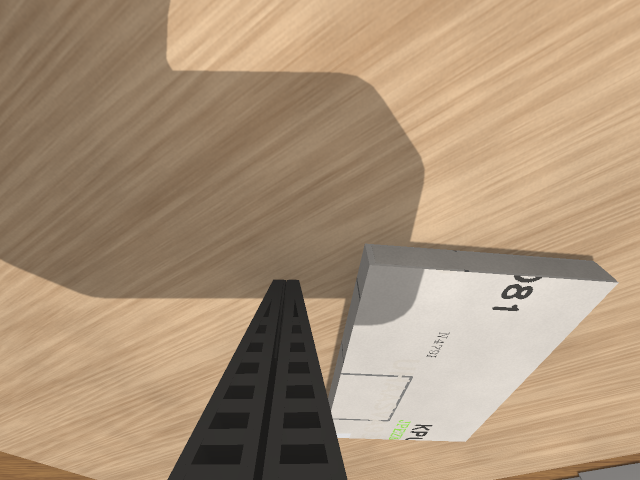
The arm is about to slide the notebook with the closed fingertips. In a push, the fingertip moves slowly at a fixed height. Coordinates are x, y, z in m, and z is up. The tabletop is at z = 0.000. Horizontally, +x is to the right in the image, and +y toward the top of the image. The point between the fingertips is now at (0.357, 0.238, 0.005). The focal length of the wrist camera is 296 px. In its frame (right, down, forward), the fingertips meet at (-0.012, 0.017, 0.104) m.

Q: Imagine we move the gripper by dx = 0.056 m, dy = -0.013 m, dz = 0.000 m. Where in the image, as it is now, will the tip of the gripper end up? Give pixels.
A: (438, 311)

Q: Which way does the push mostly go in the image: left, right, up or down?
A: right

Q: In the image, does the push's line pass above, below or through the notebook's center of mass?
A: Above it

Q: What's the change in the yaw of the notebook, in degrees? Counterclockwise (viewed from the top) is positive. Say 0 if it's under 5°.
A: -21
